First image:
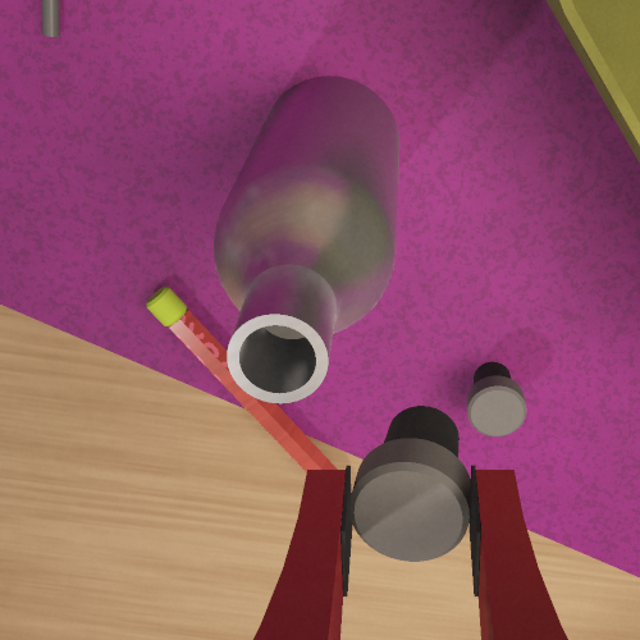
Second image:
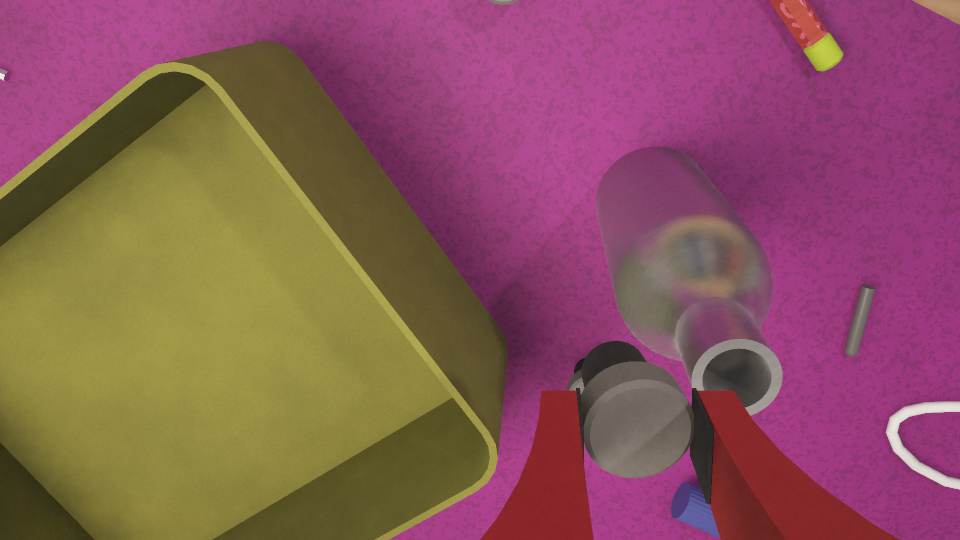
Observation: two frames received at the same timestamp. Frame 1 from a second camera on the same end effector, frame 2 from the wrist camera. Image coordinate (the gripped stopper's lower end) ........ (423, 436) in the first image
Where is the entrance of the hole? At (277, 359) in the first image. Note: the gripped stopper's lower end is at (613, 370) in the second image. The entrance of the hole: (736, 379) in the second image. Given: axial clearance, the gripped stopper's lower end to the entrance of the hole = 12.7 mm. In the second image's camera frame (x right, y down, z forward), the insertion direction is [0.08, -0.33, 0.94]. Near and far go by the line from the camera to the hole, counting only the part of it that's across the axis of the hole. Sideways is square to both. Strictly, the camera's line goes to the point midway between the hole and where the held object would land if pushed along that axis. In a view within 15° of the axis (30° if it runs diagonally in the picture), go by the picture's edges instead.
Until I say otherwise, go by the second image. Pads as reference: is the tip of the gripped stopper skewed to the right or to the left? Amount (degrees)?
7° left
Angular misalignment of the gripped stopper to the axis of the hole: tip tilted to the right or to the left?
left
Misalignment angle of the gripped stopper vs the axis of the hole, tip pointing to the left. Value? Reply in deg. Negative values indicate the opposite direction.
6
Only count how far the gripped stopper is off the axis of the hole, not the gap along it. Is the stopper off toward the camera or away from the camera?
toward the camera
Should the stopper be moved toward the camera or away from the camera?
away from the camera
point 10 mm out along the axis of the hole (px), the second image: (748, 402)
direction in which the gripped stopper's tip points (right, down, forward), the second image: [-0.04, -0.33, 0.94]
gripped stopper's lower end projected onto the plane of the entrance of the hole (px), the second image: (608, 342)
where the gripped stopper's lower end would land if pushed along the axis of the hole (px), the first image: (422, 400)
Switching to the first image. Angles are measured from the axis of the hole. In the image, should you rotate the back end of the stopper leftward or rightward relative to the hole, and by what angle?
Rightward, 7°
